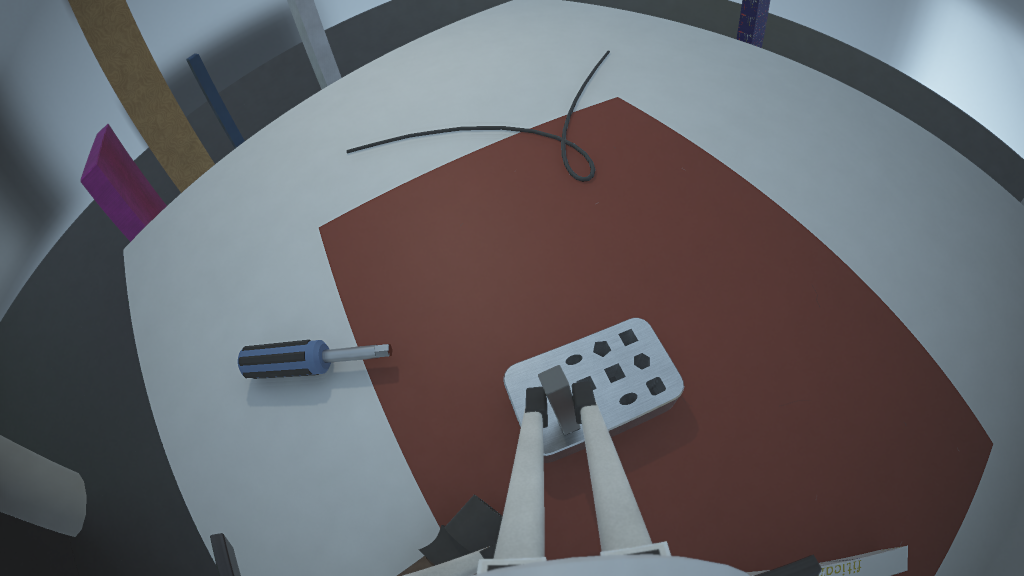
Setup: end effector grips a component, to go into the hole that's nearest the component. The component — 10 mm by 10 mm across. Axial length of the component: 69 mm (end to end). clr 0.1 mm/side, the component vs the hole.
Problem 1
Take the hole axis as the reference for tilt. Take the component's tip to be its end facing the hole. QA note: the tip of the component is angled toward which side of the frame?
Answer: Right
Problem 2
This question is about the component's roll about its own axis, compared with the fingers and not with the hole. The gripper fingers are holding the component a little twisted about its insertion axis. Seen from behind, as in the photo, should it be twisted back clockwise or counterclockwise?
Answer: Clockwise
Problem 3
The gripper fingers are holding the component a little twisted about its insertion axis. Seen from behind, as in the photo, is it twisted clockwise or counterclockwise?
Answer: Counterclockwise
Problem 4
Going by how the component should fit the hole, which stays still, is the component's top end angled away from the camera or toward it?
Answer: The top end is angled 2 degrees toward the camera.
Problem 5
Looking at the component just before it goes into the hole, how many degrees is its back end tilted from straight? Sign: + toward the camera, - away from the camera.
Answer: +2°
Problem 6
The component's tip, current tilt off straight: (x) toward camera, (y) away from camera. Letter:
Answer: y
